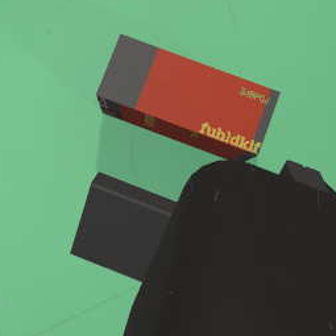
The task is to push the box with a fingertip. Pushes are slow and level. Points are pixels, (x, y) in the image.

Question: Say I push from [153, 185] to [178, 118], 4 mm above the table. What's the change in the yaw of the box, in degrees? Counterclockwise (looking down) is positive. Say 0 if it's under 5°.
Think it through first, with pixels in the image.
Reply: In the image, it goes mostly up.
The center of mass is at [184, 103]. Projected to the push's height, it's at [181, 109].
The push's line passes through the center of mass.
Pushing up, through the center of mass, slides it with almost no turn.
Answer: 0
